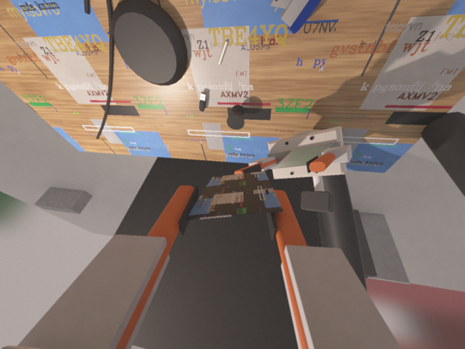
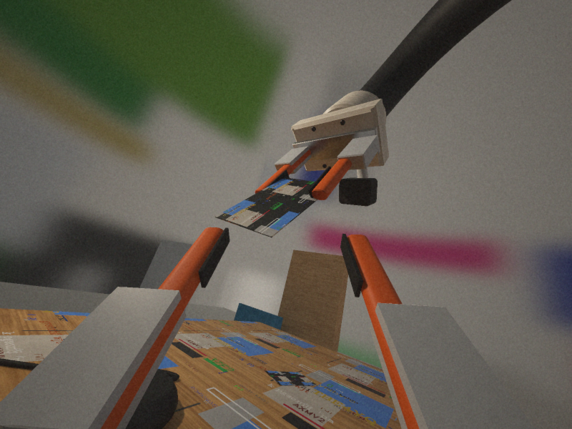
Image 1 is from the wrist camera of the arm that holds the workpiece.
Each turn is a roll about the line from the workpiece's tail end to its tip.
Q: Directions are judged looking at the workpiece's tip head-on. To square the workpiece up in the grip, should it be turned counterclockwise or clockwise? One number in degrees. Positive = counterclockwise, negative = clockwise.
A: 10
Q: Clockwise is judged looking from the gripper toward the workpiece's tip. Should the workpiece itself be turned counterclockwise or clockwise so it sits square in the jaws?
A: Clockwise
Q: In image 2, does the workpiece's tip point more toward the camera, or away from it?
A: Toward
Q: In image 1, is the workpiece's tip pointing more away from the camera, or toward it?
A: Away
